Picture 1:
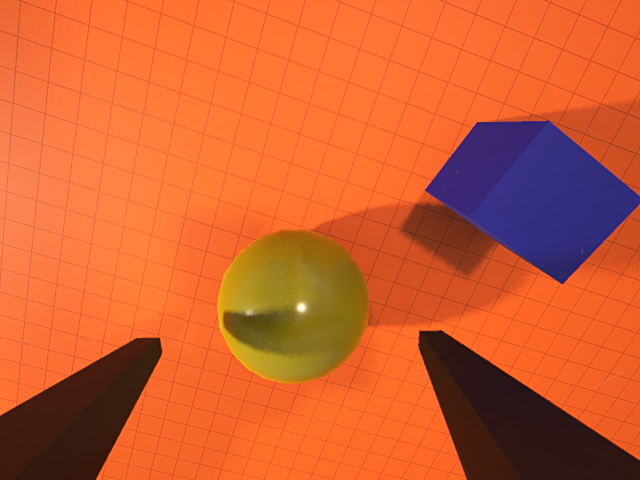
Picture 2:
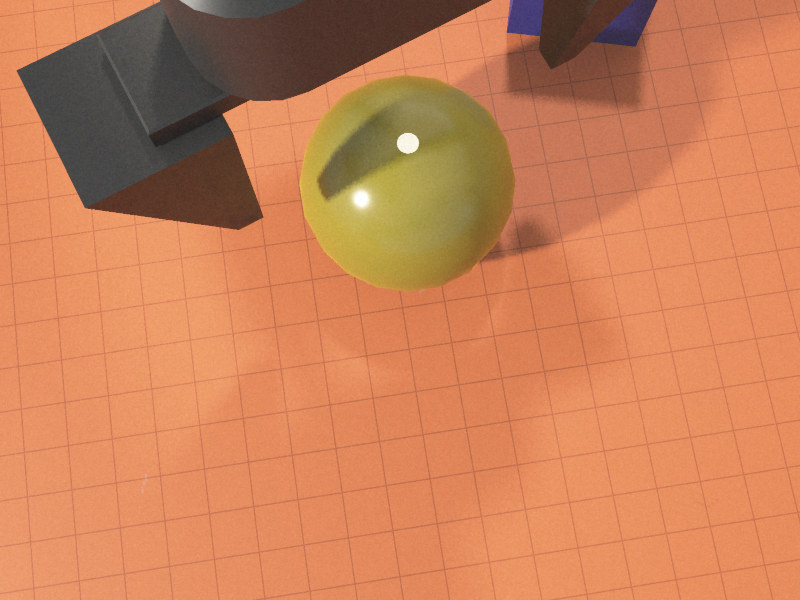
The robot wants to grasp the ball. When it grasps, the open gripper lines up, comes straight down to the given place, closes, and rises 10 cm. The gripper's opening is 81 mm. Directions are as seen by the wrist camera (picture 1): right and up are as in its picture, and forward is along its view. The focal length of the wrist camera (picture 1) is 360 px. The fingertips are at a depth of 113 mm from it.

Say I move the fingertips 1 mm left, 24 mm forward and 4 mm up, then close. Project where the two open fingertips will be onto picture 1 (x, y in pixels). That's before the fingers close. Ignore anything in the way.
(186, 314) and (398, 309)

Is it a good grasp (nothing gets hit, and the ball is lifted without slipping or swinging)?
Yes

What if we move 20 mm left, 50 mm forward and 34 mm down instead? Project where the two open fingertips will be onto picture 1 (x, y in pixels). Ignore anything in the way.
(166, 386) and (344, 382)
